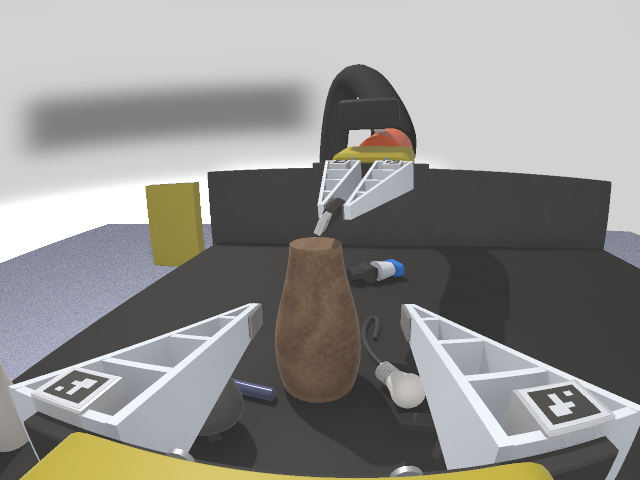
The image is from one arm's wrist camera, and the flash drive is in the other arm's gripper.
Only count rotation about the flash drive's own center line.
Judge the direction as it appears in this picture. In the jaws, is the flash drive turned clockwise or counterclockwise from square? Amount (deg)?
clockwise, 25.9°
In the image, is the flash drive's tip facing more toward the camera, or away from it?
toward
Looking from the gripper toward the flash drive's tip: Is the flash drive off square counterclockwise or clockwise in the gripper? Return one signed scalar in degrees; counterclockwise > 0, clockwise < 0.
25.9
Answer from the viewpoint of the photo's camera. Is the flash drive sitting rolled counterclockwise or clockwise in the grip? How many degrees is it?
clockwise, 25.9°
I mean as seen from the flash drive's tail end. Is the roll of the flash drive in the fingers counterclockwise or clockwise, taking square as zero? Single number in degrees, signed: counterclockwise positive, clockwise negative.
25.9
